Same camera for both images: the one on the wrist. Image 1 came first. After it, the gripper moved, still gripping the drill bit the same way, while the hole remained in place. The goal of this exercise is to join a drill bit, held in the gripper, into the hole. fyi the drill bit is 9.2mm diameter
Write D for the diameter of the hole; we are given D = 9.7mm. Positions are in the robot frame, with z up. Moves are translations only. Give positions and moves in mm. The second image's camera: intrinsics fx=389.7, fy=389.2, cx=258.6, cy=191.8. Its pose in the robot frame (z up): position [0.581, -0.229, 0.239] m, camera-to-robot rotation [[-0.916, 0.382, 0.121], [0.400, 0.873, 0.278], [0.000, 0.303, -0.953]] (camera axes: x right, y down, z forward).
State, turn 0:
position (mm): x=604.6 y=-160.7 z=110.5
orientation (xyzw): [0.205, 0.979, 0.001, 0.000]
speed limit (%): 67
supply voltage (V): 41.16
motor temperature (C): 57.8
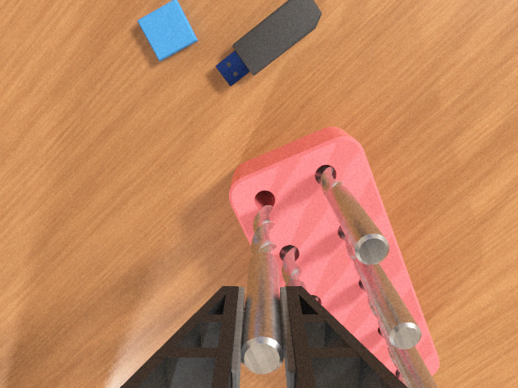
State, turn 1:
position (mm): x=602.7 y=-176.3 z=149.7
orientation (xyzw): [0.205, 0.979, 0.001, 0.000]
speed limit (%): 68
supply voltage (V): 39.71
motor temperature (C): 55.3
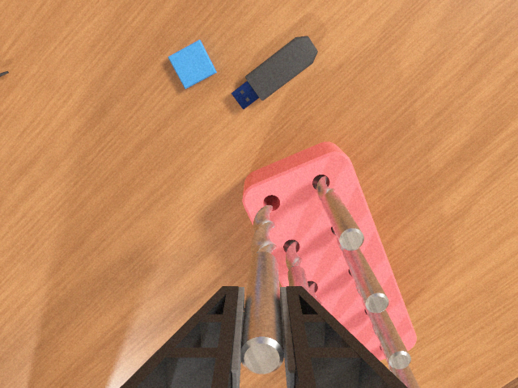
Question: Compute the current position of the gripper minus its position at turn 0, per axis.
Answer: x=-1.9 y=-15.6 z=39.2
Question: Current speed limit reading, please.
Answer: 68%
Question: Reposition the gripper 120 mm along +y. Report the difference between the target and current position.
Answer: x=0.0 y=120.0 z=0.0
